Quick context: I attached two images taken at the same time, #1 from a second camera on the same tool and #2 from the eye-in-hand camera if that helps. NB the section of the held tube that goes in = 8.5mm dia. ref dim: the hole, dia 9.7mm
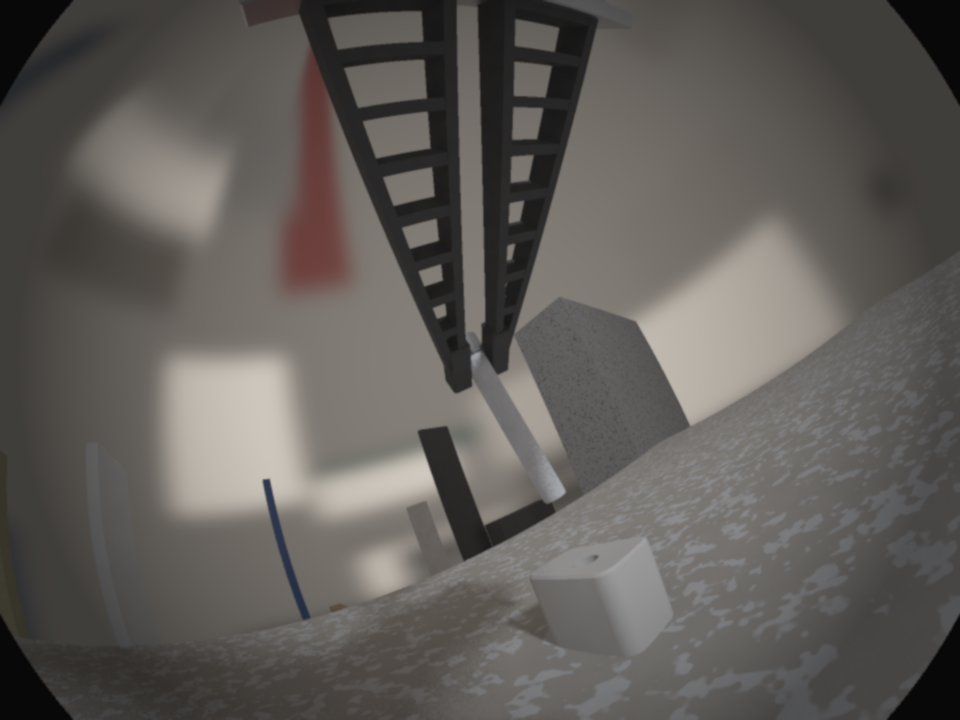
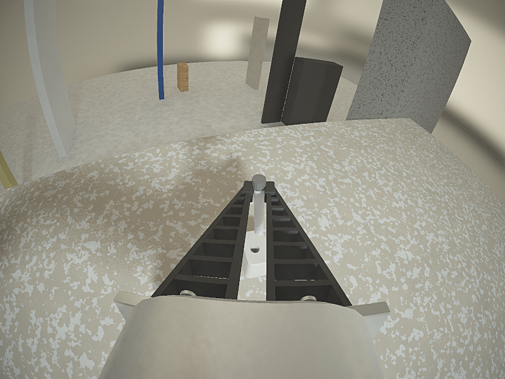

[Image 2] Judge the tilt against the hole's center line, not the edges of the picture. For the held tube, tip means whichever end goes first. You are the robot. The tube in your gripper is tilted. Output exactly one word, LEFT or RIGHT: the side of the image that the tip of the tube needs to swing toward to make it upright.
LEFT

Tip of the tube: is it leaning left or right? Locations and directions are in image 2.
Right.

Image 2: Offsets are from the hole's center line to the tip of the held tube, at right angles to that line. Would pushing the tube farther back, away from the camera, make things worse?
Yes

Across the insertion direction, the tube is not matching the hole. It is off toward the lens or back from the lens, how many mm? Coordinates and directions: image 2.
Back from the lens, 4 mm.

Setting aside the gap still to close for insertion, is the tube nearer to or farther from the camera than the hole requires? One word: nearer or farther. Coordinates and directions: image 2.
farther
